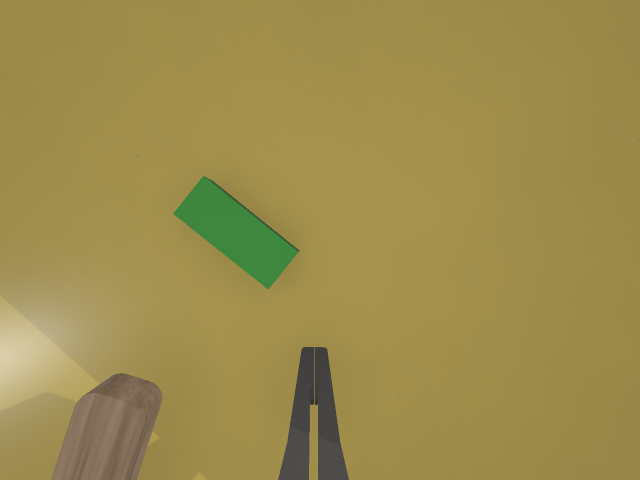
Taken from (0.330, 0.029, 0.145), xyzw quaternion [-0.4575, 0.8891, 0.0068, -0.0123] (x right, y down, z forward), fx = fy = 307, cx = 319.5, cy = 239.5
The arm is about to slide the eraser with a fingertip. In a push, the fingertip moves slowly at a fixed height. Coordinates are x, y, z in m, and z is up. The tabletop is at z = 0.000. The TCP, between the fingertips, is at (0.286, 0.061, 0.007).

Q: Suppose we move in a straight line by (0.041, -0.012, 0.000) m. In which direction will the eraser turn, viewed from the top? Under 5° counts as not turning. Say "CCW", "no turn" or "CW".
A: CCW

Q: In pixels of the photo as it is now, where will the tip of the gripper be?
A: (283, 261)

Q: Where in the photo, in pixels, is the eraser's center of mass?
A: (239, 233)
